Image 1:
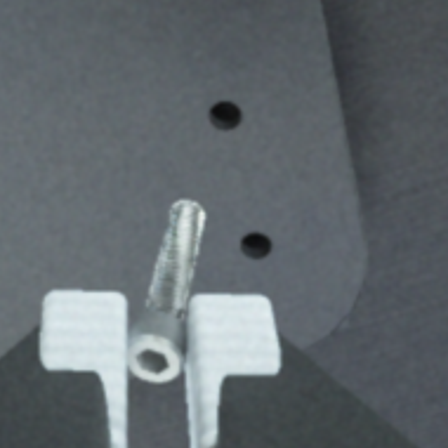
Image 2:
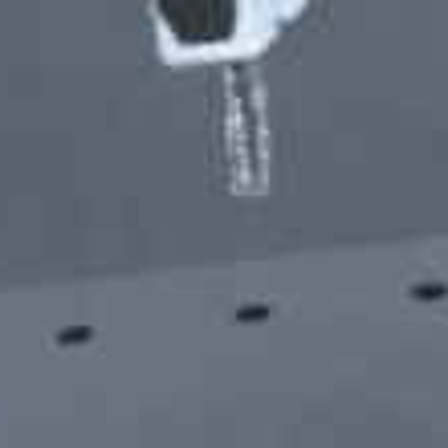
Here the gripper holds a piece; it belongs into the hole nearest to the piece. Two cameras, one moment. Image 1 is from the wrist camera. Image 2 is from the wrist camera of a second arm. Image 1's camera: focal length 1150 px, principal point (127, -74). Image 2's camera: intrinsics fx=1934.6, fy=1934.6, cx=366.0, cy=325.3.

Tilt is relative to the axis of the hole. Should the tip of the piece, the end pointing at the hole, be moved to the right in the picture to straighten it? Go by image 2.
Yes

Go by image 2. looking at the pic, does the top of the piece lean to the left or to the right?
right

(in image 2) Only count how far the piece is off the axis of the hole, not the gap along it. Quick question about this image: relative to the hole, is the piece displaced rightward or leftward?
It's displaced rightward.

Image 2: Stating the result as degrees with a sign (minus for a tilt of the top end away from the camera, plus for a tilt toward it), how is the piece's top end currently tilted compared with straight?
+8°

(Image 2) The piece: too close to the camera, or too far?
Too close

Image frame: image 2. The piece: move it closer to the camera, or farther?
Farther

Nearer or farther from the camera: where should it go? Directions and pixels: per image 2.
farther
